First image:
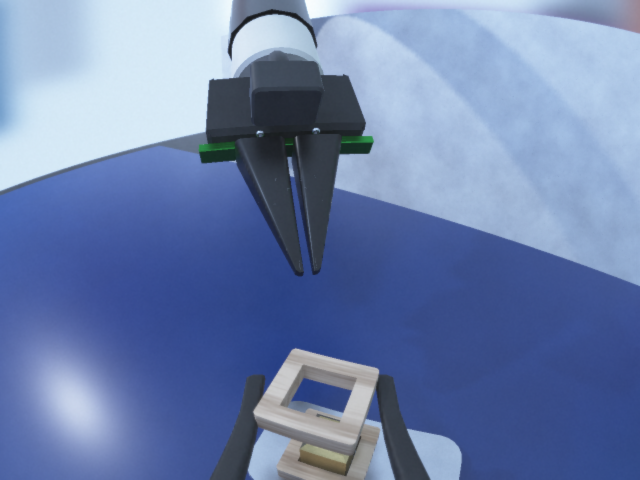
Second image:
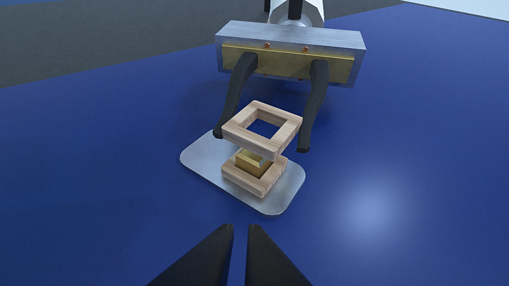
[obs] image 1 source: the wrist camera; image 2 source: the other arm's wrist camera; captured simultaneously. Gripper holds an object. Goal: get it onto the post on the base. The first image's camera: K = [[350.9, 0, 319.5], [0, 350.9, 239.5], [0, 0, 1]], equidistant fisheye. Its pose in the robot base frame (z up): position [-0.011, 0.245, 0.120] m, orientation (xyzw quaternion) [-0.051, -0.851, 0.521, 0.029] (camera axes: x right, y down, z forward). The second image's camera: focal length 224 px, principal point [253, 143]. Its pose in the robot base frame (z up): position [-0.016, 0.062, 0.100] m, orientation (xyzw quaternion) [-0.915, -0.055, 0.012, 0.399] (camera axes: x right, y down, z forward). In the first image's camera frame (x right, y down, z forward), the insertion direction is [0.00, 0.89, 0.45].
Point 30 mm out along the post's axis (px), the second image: [257, 114]
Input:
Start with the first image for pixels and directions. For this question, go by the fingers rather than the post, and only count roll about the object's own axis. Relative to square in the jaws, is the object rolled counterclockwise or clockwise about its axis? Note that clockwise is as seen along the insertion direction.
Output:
Clockwise
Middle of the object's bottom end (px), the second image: [262, 132]
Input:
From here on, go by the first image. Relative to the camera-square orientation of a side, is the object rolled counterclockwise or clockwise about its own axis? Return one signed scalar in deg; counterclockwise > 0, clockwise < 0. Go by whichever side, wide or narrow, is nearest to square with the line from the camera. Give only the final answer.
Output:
-20
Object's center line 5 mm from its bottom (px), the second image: [263, 126]
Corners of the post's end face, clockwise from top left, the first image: [319, 415], [355, 425], [343, 455], [305, 444]
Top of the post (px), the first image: [331, 435]
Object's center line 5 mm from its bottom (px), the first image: [319, 396]
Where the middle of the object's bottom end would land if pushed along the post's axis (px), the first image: [320, 430]
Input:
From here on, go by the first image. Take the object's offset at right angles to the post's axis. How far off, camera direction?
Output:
2 mm too far from the camera.
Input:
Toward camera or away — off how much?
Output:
2 mm away from the camera.
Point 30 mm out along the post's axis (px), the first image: [332, 391]
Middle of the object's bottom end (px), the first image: [319, 404]
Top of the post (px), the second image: [255, 151]
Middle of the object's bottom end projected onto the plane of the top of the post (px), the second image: [261, 154]
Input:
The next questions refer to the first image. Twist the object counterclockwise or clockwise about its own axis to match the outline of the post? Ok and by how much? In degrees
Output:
Clockwise, 1°
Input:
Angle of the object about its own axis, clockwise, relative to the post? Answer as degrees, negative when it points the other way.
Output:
-1
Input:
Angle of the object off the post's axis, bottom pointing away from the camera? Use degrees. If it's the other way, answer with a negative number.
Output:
-1
